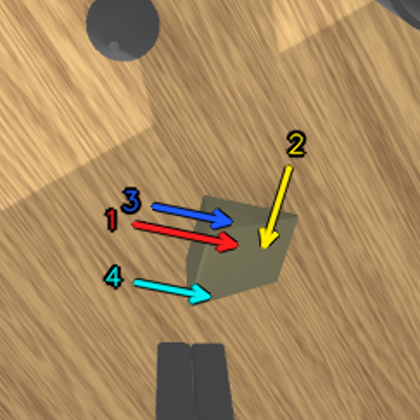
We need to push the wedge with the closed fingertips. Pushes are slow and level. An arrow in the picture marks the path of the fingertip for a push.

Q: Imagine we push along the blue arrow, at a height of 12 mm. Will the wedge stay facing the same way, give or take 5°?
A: No.
